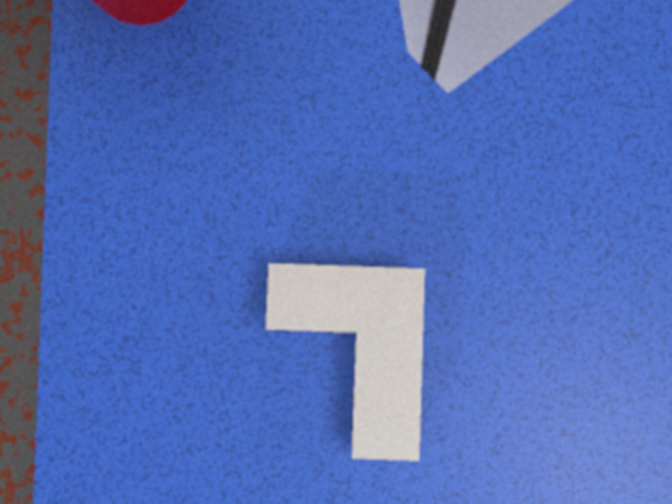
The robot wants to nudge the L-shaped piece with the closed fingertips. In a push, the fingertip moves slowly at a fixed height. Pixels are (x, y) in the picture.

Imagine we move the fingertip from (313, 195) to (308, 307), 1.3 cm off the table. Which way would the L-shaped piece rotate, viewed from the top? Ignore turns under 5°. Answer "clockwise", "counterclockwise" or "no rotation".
counterclockwise
